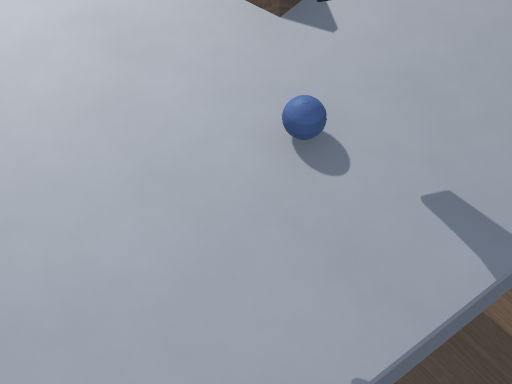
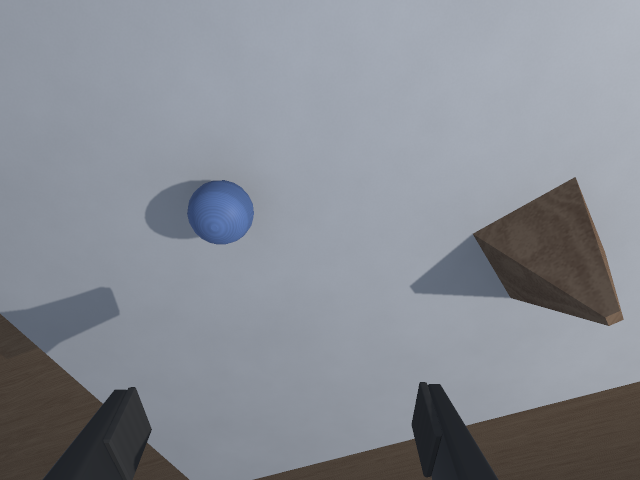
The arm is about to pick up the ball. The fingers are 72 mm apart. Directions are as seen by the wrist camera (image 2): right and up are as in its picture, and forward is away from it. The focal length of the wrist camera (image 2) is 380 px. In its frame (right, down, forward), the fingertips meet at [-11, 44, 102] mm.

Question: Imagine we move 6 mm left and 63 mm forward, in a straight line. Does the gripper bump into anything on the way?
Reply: No.
